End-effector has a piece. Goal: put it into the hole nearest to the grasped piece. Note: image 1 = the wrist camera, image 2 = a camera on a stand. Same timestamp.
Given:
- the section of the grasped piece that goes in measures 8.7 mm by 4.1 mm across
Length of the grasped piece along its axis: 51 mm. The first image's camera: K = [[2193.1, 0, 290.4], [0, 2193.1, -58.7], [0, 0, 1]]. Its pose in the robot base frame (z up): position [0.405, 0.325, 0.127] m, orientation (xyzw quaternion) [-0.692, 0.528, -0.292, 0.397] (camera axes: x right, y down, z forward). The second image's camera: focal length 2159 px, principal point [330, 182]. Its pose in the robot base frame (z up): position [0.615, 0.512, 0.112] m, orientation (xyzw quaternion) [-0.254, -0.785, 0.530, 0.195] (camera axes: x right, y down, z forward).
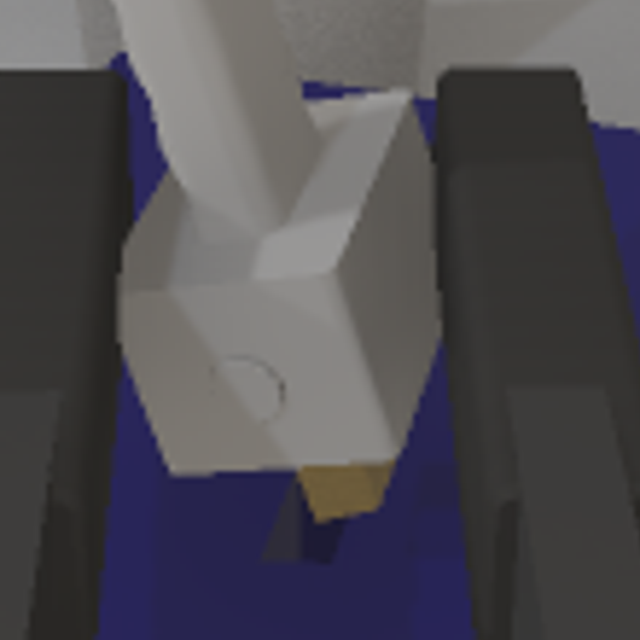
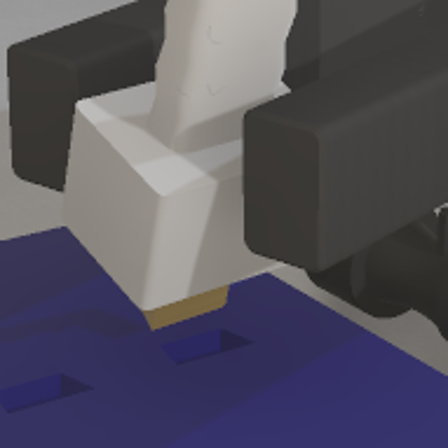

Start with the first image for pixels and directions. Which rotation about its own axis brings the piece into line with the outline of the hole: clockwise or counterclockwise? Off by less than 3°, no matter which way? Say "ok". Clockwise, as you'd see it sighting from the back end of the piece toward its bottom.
ok
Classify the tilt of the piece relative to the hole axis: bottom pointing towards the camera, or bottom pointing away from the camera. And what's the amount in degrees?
8° towards
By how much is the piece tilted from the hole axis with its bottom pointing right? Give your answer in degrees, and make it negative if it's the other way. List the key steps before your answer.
Bottom at [362, 477]
30 mm back along its center line: [224, 87]
If it were straight, that would be at [363, 103]
The difference has a component of 139.6 px left
At about 16.73 px/mm, that's 139.6 / 16.73 = 8.3 mm
Its back end leans asin(8.3 / 30) = 16° that way, so its bottom points right
Final answer: +16
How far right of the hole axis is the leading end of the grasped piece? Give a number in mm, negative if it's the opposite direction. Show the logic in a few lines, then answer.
Bottom at [362, 477], hole at [313, 516]
Gap along the axis ≈ 3.3 mm
Pushed straight in, it lands at [362, 513]
Its miss has a component of 49.5 px right
Scale that way ≈ 15.02 px/mm
Offset = 49.5 / 15.02 = 3.3 mm
Final answer: +3.3
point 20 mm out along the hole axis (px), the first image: [309, 282]
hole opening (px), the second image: [203, 345]
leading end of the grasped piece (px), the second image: [176, 306]
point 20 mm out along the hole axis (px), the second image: [207, 156]
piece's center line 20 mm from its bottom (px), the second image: [206, 146]
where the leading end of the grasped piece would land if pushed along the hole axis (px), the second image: [176, 336]
